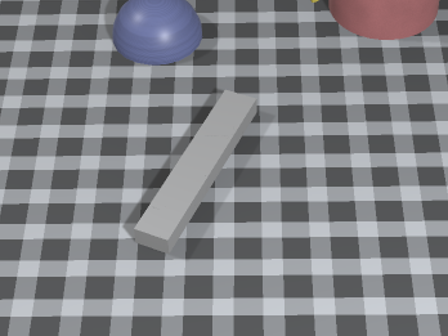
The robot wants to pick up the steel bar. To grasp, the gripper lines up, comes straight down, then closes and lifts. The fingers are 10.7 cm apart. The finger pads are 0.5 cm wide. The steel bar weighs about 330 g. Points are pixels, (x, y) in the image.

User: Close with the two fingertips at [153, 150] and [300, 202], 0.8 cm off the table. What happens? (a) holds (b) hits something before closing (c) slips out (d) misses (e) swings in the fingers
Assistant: a
